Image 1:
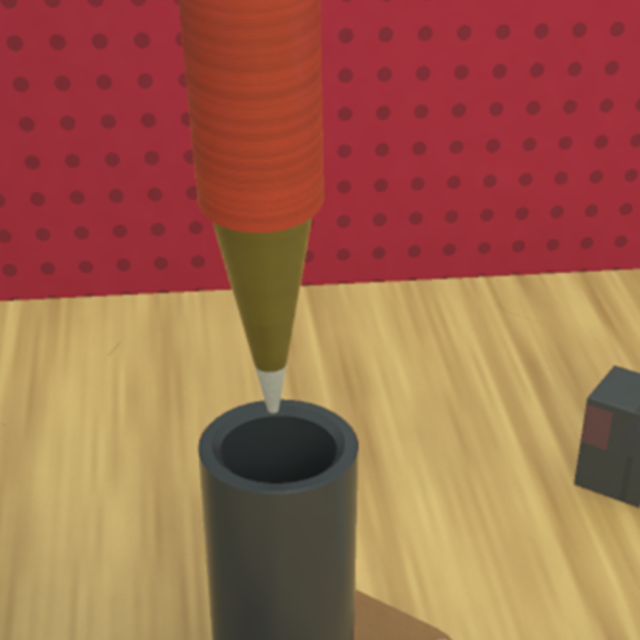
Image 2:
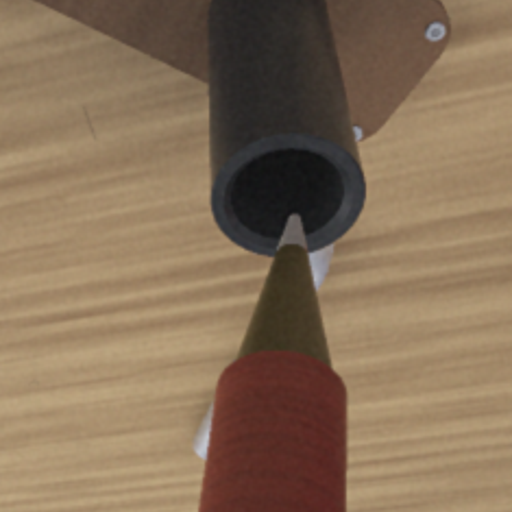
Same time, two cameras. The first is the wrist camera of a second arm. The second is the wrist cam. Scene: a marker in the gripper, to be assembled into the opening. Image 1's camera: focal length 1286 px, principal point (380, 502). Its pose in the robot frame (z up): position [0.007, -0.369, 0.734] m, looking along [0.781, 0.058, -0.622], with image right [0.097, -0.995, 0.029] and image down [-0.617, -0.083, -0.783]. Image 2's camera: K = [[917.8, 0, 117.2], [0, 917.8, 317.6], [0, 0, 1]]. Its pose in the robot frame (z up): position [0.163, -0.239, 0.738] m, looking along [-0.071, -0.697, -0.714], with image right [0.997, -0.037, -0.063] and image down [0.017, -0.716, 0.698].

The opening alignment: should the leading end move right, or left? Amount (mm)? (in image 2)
left, 0.9 mm

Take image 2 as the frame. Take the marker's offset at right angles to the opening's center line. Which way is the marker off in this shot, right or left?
It's off to the right.

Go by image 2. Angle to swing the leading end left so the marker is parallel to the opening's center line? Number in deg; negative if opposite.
+7

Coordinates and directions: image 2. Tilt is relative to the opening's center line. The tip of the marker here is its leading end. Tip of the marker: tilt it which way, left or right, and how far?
7° to the left

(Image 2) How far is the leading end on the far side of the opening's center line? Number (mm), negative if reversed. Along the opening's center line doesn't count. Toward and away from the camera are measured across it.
-0.8

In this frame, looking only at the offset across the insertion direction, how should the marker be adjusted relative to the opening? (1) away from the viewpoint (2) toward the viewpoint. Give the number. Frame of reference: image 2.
1
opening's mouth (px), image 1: (278, 442)
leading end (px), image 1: (273, 409)
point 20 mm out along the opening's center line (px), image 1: (276, 340)
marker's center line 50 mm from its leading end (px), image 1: (257, 137)
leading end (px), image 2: (294, 218)
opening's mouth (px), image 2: (287, 200)
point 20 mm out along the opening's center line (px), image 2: (296, 275)
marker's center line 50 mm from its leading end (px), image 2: (276, 449)
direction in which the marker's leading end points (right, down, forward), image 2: [0.18, -0.69, 0.70]
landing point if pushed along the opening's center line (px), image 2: (292, 196)
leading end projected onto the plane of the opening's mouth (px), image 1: (273, 439)

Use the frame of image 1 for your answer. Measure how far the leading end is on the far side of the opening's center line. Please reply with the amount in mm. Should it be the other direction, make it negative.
+0.9

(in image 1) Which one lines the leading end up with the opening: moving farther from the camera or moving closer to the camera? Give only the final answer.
closer
